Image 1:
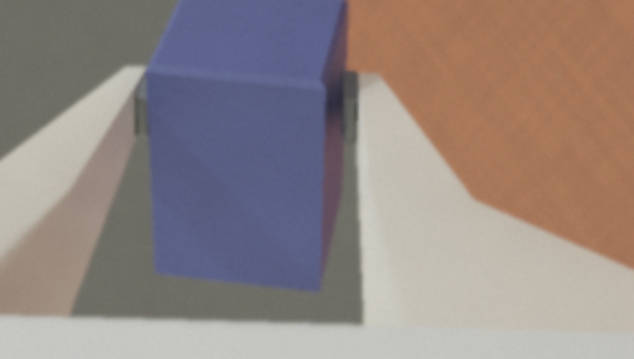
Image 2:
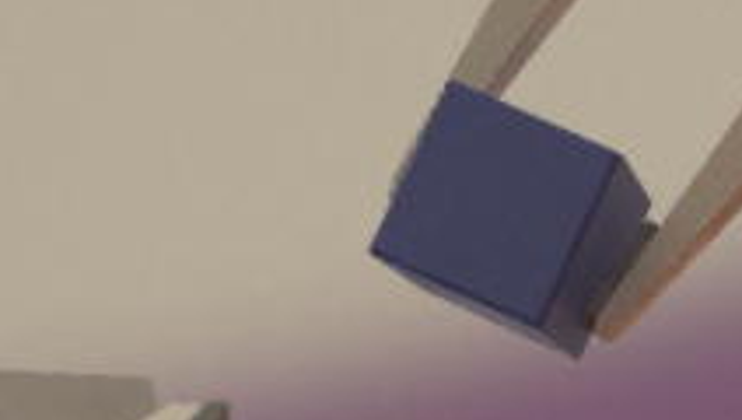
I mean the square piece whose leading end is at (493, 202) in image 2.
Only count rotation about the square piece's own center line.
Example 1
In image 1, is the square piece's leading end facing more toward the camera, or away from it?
Away
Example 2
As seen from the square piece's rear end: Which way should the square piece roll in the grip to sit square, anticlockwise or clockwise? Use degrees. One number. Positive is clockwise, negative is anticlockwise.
-7
